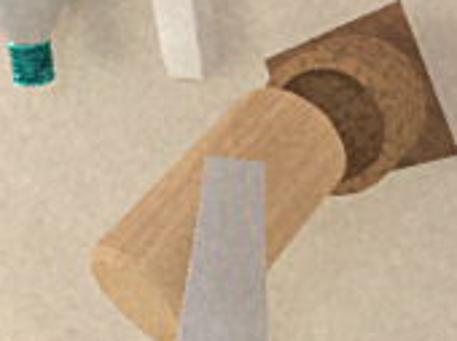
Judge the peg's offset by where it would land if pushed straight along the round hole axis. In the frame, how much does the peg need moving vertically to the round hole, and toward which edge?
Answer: 2 mm, toward the bottom edge
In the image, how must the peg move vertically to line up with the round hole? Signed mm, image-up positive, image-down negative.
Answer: -2 mm
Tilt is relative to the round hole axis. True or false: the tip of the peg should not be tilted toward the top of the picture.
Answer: True
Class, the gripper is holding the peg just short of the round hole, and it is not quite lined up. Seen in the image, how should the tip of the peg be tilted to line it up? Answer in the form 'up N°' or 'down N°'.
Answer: down 21°
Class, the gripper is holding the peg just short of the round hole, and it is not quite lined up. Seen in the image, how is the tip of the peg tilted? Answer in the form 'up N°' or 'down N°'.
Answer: up 21°
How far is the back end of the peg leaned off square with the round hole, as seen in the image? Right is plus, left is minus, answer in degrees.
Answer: -6°
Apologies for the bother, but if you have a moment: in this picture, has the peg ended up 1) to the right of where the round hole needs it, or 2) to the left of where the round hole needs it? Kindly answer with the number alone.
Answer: 2
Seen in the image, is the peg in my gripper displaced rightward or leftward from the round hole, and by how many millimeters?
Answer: Leftward, 2 mm
